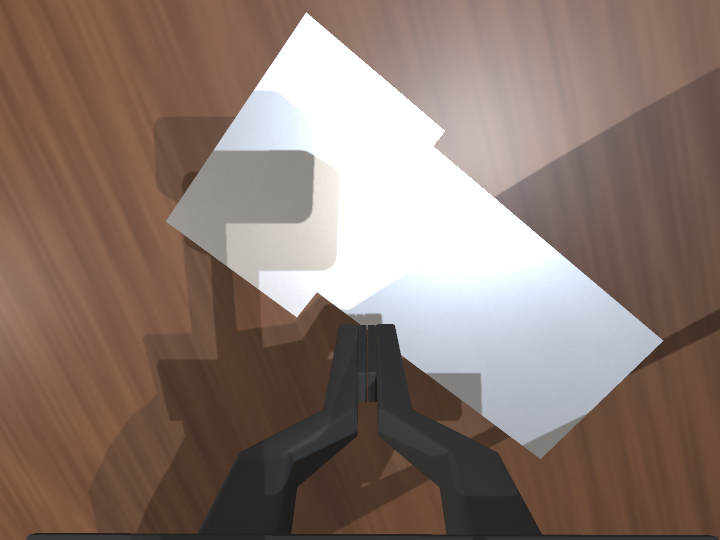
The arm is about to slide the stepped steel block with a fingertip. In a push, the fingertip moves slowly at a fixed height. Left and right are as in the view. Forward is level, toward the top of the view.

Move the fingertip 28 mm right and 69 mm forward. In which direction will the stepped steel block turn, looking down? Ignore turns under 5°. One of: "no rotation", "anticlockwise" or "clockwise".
no rotation
